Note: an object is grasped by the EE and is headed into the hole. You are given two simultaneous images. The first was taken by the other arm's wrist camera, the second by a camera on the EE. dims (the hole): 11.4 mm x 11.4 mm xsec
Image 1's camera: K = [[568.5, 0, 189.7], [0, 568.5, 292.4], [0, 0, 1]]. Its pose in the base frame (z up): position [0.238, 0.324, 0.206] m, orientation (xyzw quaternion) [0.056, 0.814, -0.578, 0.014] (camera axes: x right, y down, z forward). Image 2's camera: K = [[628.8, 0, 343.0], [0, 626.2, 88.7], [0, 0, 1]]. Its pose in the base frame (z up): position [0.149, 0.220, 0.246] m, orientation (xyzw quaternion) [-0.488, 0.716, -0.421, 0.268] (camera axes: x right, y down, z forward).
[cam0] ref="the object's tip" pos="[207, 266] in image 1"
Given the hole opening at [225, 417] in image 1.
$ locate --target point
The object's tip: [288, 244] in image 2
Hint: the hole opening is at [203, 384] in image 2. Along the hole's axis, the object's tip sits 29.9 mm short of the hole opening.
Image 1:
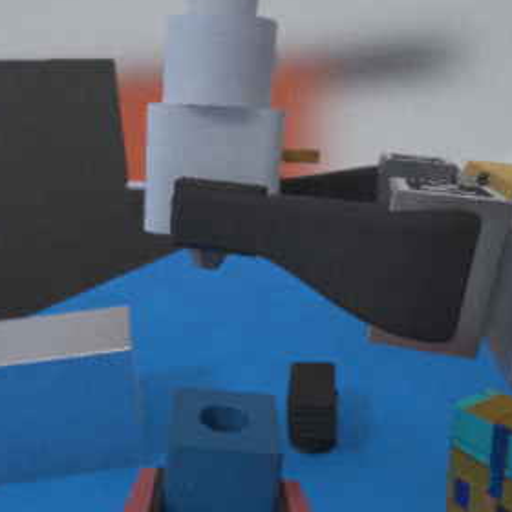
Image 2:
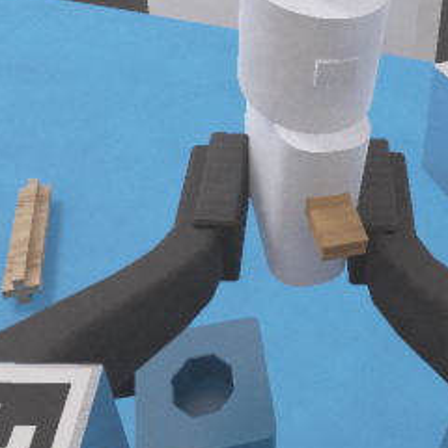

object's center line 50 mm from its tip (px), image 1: [220, 37]
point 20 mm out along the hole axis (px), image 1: [233, 336]
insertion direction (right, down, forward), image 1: [-0.07, 0.94, 0.33]
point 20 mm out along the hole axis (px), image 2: [195, 327]
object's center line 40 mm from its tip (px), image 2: [307, 56]
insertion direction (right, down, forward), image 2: [-0.07, 0.78, 0.62]
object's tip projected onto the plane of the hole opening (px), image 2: [285, 334]
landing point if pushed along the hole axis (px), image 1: [198, 378]
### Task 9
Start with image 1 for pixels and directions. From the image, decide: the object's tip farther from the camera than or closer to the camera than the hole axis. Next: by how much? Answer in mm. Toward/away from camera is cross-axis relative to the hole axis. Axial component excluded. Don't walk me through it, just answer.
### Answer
farther, 17 mm
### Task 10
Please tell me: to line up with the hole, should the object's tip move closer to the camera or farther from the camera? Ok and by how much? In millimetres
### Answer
closer, 17 mm
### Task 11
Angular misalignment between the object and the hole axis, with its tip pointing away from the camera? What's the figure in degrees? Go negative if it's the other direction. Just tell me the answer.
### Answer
-3
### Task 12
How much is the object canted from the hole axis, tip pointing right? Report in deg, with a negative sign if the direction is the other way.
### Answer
+1
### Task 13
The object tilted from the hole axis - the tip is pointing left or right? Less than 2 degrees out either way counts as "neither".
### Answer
neither
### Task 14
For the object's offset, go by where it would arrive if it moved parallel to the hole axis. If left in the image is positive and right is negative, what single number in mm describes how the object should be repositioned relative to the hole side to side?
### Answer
-7 mm
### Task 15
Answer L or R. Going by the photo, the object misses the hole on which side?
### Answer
L
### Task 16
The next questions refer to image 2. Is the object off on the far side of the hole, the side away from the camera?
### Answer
Yes
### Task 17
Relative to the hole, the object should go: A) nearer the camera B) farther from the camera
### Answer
A
